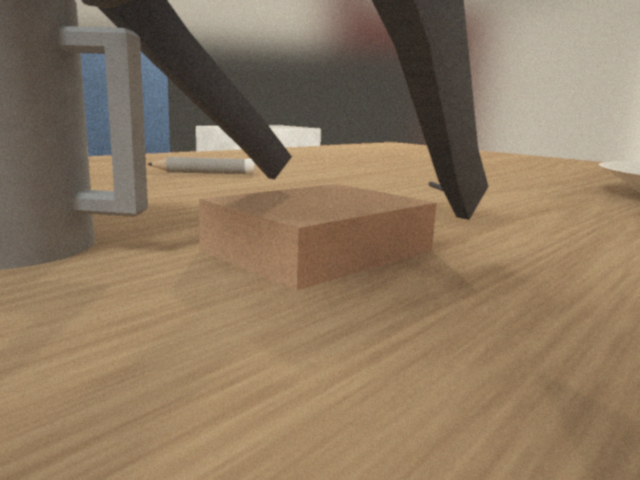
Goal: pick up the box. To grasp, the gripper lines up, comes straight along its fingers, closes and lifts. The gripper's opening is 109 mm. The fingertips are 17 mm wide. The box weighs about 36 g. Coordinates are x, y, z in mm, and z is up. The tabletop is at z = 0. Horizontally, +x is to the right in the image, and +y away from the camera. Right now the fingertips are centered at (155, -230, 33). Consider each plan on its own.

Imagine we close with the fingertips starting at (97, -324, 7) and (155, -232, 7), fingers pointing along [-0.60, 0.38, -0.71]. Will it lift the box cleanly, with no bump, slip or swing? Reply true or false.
false

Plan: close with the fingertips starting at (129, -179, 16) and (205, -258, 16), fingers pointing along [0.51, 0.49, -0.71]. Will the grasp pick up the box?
Yes

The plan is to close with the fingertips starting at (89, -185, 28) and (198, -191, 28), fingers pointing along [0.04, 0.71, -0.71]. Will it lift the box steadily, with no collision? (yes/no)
no

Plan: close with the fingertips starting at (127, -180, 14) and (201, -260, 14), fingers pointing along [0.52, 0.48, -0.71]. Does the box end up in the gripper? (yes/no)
yes
